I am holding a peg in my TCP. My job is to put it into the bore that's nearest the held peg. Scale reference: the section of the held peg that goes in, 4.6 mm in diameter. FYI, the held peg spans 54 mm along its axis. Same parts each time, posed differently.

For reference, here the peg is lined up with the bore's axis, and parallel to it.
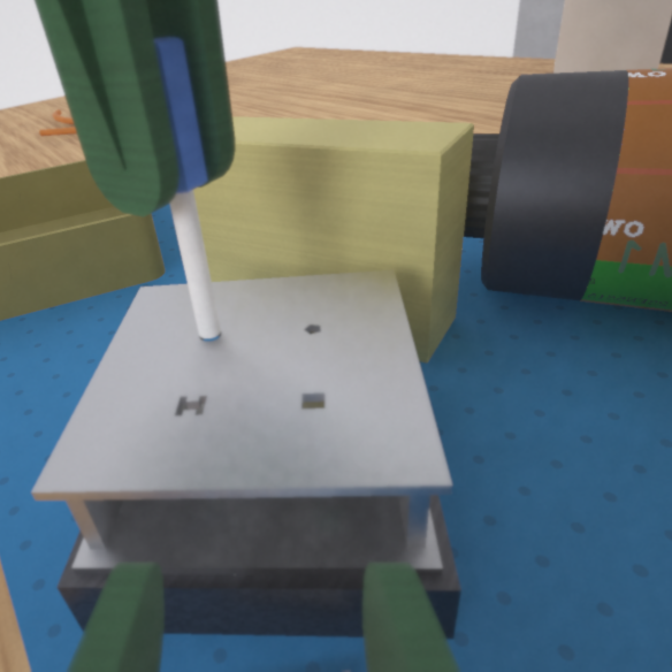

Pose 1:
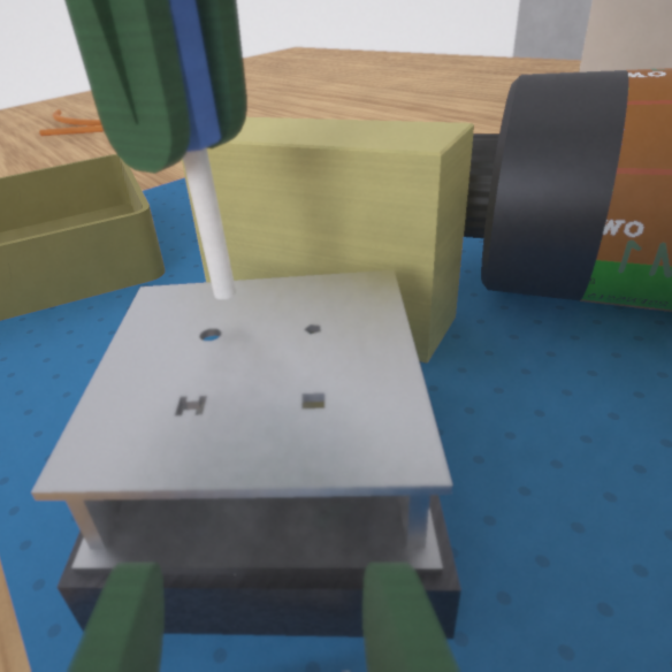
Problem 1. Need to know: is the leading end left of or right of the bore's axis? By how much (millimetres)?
right, 4.7 mm

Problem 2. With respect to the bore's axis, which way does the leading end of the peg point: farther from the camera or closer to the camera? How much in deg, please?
farther, 2°
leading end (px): [225, 293]
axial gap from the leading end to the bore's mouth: 6.4 mm

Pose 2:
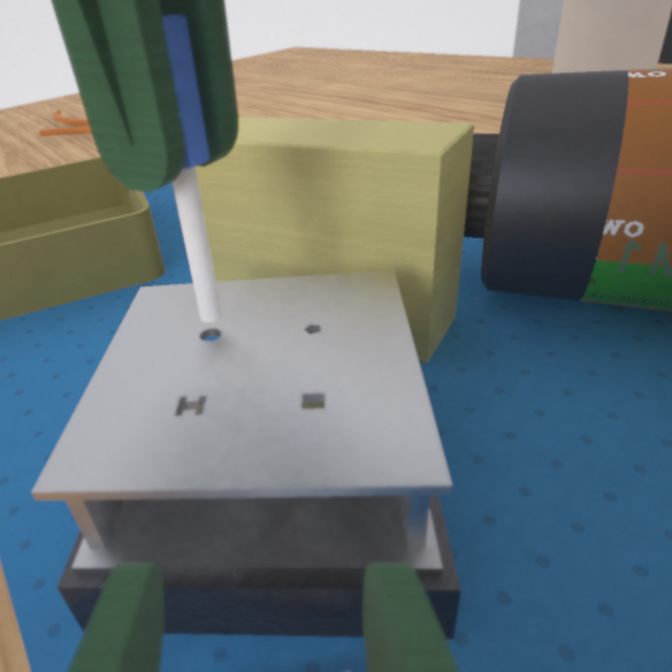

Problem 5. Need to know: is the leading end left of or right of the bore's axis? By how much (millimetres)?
right, 1.0 mm

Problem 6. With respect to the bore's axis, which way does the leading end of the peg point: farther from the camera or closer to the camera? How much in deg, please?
closer, 3°
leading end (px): [211, 316]
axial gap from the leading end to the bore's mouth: 3.6 mm

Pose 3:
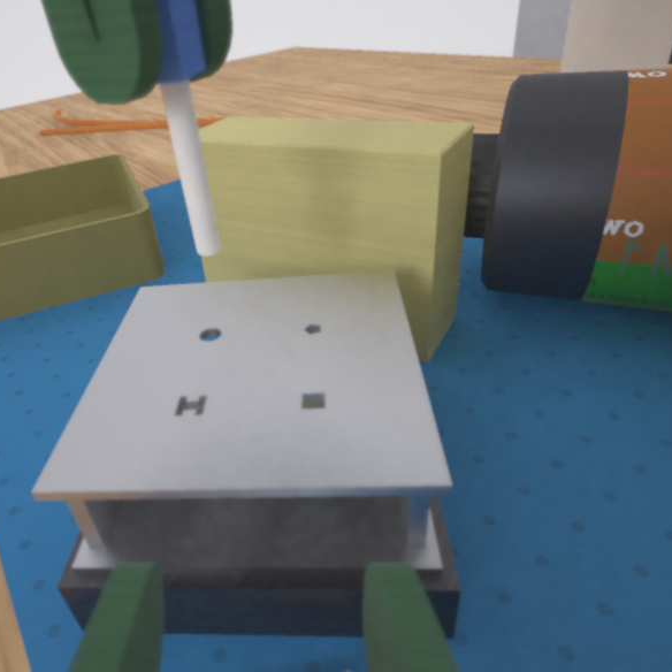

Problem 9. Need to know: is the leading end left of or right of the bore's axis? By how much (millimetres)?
right, 3.0 mm

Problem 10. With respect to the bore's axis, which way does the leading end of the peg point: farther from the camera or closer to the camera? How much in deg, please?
farther, 8°
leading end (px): [208, 249]
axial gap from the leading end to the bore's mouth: 19.2 mm

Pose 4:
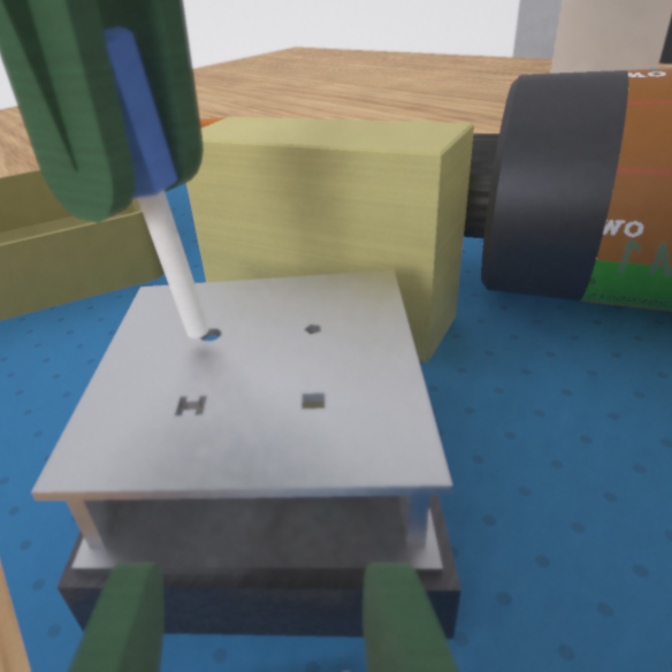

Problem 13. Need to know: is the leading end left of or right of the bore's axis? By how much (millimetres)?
left, 2.3 mm

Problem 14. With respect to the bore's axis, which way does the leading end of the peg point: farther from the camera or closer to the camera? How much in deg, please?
farther, 4°
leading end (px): [198, 330]
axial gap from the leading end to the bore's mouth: 3.2 mm
